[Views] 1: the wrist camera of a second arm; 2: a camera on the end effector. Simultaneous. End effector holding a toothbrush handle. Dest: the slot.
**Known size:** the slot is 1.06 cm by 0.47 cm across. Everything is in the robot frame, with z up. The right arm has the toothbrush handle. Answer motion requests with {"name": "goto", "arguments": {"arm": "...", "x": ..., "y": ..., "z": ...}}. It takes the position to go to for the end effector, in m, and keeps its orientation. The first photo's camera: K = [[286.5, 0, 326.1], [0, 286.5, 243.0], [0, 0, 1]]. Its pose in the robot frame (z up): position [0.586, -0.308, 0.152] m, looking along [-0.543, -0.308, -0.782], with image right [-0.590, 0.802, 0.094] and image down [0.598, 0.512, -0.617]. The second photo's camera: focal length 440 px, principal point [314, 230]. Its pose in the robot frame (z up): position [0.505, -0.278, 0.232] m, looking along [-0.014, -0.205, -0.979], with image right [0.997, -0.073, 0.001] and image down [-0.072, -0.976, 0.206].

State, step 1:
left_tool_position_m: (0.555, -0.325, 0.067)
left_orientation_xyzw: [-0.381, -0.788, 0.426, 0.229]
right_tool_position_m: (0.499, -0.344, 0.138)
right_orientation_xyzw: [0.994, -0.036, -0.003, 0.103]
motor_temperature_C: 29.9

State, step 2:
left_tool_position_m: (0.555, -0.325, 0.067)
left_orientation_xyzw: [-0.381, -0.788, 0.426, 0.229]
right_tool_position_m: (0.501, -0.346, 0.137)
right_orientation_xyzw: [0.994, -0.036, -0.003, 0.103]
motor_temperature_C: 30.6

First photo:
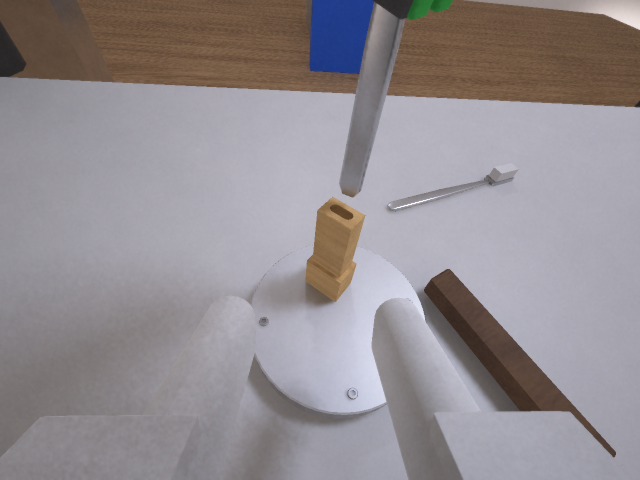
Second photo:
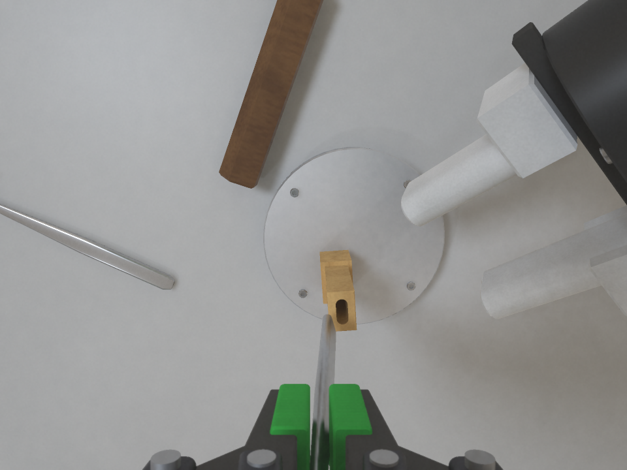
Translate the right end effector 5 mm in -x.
{"name": "goto", "arguments": {"arm": "right", "x": 0.496, "y": -0.346, "z": 0.137}}
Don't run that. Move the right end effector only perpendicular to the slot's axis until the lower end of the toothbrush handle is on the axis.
{"name": "goto", "arguments": {"arm": "right", "x": 0.506, "y": -0.345, "z": 0.137}}
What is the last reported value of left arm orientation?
[-0.381, -0.788, 0.426, 0.229]
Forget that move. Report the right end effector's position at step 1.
(0.499, -0.344, 0.138)
